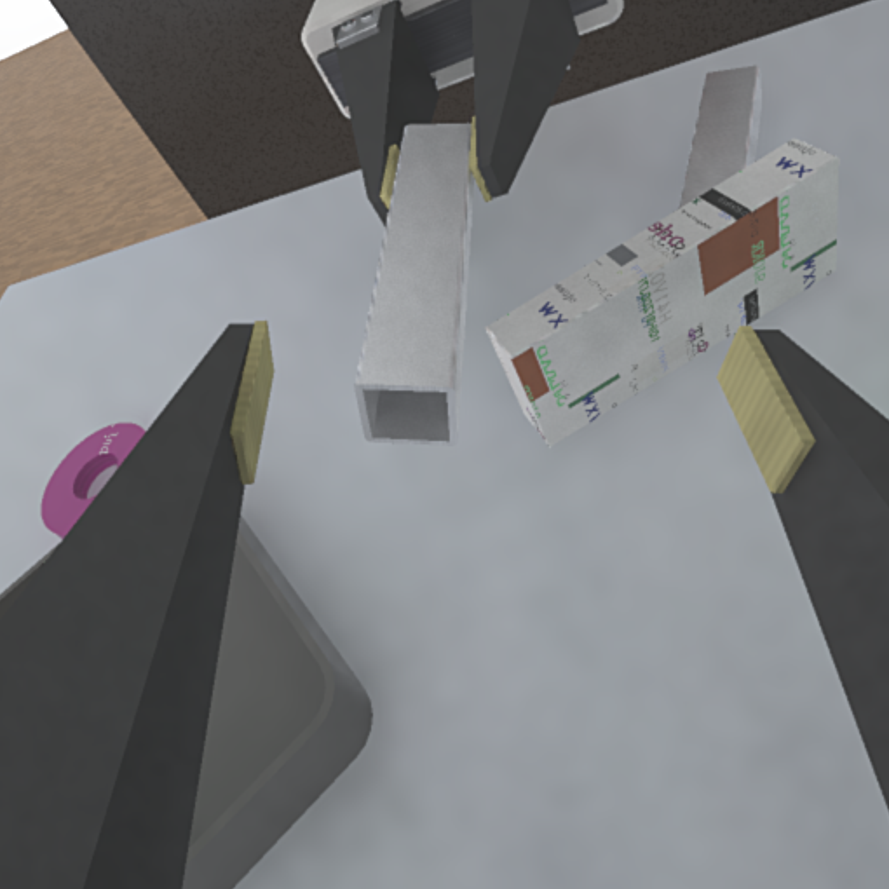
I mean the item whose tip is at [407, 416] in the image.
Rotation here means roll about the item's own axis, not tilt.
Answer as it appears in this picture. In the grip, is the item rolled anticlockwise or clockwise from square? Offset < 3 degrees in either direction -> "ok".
Clockwise
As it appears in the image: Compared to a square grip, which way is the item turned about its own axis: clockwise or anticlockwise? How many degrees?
Clockwise, 20 degrees
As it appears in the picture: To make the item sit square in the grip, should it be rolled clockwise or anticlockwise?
Anticlockwise
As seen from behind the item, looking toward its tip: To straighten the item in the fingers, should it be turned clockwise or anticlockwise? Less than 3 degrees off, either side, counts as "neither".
Clockwise
